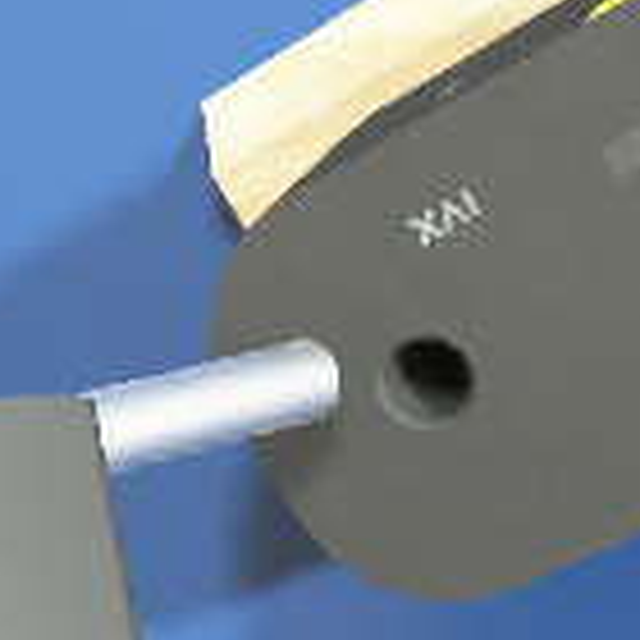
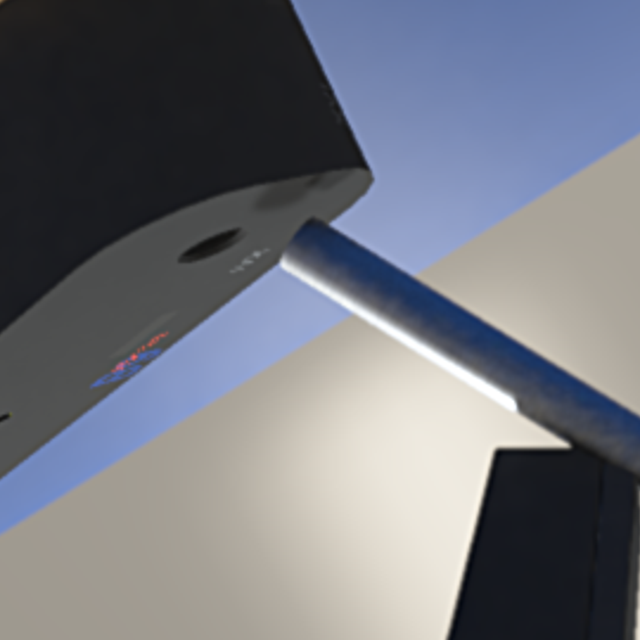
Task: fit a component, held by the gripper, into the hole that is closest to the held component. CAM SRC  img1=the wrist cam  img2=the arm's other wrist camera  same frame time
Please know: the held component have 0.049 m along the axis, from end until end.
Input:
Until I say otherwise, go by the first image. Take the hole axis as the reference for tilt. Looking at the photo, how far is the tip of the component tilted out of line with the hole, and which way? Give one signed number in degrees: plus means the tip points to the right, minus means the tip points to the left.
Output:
32°
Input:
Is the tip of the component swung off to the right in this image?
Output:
Yes.
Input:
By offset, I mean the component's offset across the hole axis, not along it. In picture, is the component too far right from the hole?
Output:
No
